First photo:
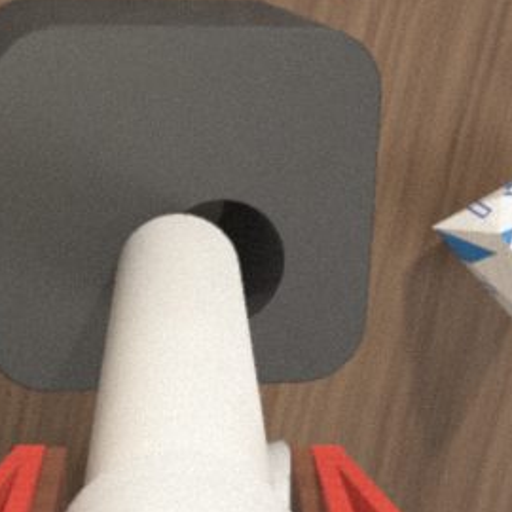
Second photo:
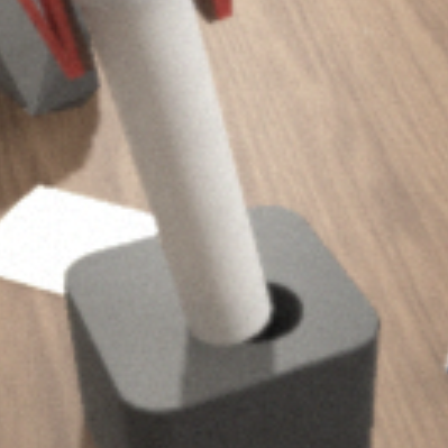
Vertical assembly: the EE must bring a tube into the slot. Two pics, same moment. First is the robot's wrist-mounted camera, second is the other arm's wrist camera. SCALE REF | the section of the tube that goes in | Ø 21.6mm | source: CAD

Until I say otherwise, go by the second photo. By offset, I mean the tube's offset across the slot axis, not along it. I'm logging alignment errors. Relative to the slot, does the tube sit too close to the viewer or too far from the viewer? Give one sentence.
It sits too close to the viewer.
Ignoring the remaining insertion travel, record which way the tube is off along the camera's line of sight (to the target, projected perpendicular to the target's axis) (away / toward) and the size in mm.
Toward, 3.6 mm
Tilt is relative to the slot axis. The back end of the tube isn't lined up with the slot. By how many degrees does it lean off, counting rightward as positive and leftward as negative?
-10°
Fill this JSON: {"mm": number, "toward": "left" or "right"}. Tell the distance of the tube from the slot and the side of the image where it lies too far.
{"mm": 7.2, "toward": "left"}
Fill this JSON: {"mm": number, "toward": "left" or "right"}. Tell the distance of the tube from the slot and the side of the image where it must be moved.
{"mm": 7.2, "toward": "right"}
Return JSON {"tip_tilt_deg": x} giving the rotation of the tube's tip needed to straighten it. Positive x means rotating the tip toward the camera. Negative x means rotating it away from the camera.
{"tip_tilt_deg": 4}
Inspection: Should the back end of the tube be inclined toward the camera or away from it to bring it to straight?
The back end should be inclined 4° away from the camera.
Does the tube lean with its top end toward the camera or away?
toward
